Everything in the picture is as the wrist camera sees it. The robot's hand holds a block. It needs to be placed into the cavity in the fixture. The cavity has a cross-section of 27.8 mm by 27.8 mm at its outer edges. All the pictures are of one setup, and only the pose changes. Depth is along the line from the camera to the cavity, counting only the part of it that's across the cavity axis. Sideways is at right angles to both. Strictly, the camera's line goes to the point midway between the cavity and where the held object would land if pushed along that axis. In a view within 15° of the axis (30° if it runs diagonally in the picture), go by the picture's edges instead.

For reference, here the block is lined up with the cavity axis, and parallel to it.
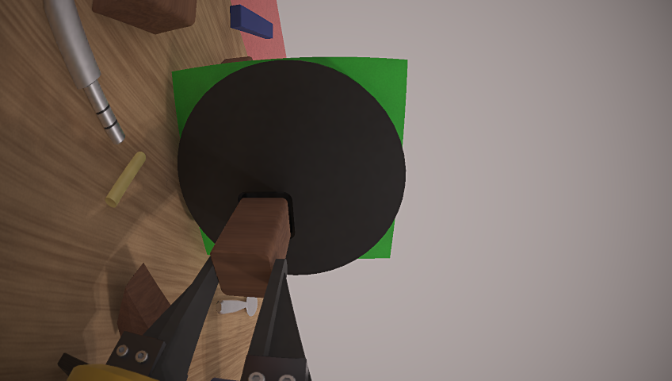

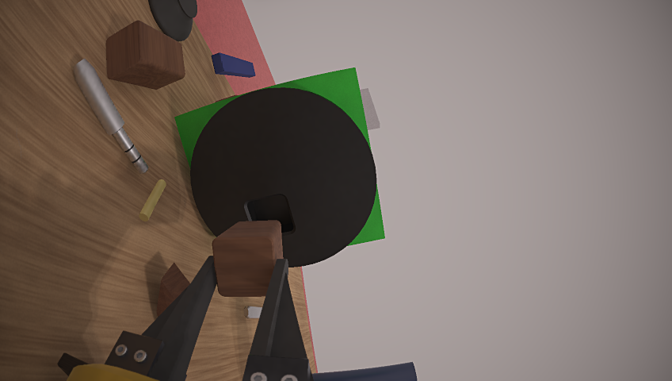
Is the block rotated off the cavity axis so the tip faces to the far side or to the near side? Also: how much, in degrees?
Far side, 19°
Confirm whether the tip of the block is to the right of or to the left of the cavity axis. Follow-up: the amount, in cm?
Left, 0.01 cm
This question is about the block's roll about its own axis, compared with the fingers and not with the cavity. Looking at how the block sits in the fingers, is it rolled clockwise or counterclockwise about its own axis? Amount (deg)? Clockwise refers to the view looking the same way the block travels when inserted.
Counterclockwise, 2°
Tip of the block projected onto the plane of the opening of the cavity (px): (269, 217)

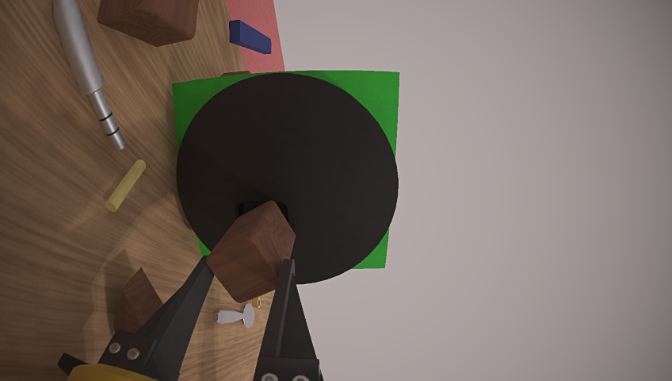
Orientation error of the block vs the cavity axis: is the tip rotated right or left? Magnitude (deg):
Right, 2°
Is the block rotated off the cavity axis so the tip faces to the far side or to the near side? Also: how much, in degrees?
Far side, 6°
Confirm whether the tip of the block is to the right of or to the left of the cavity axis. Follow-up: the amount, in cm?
Right, 0.23 cm
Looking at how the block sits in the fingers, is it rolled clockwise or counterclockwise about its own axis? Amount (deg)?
Counterclockwise, 27°
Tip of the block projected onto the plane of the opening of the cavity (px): (266, 226)

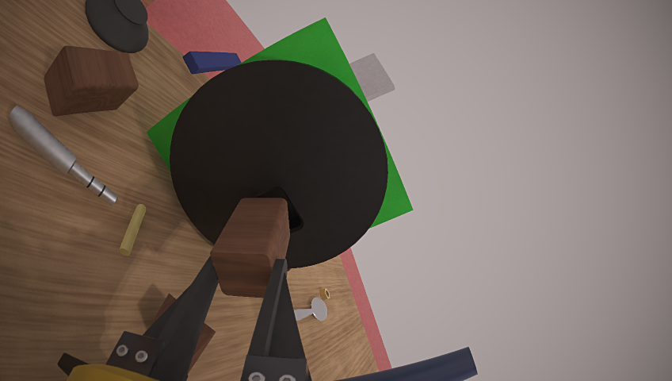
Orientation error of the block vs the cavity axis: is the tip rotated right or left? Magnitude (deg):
0°
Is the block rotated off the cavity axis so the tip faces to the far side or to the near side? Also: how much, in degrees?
0°
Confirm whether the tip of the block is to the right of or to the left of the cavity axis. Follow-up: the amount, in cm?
Left, 0.25 cm
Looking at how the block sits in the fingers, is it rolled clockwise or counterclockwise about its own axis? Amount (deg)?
0°
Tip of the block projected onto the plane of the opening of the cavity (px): (268, 212)

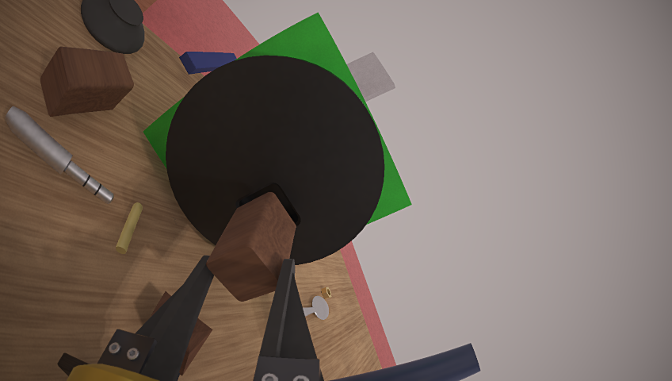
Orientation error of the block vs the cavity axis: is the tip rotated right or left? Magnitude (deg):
0°
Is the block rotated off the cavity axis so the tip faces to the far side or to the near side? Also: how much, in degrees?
0°
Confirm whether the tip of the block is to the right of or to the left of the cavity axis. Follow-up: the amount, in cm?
Right, 0.01 cm
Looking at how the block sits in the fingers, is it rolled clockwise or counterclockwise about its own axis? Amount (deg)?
Counterclockwise, 27°
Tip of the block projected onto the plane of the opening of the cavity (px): (268, 212)

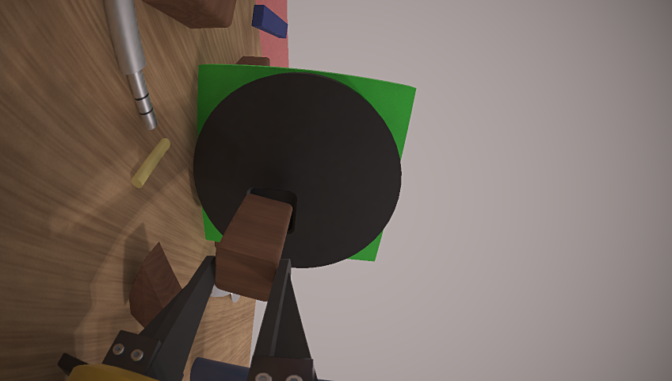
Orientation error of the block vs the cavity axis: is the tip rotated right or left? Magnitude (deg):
0°
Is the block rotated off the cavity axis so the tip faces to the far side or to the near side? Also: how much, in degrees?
0°
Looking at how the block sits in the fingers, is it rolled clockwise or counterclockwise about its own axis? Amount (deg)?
Clockwise, 17°
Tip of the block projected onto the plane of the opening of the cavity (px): (271, 204)

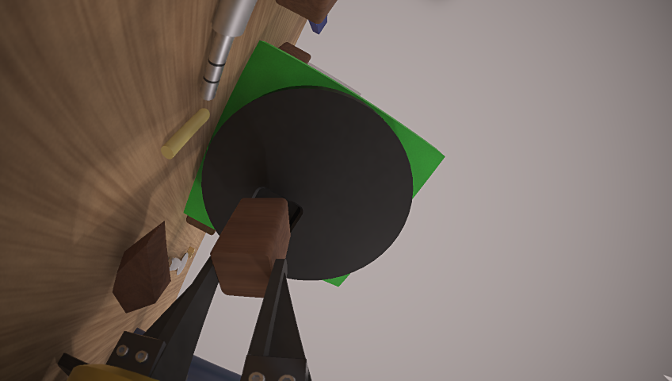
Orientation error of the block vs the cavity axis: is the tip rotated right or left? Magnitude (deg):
Right, 2°
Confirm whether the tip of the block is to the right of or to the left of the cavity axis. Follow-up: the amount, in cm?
Left, 0.26 cm
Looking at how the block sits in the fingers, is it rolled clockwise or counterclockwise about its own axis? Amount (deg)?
0°
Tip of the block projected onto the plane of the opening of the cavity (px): (269, 208)

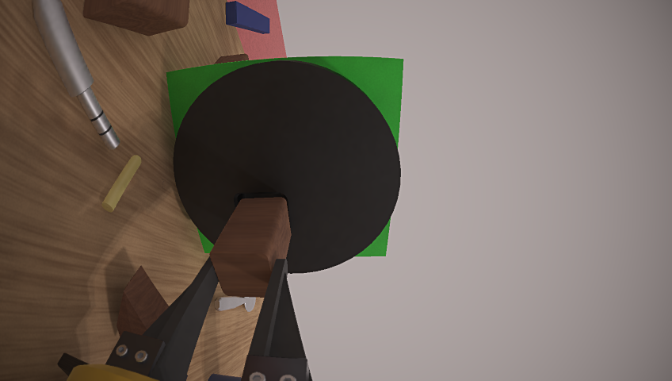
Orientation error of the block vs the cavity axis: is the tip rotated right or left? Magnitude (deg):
Right, 1°
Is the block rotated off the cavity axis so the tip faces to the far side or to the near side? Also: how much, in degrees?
Far side, 1°
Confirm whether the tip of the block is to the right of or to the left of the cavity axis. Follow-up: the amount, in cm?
Right, 0.22 cm
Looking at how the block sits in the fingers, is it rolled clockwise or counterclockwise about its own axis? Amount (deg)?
Counterclockwise, 2°
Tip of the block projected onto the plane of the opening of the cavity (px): (266, 216)
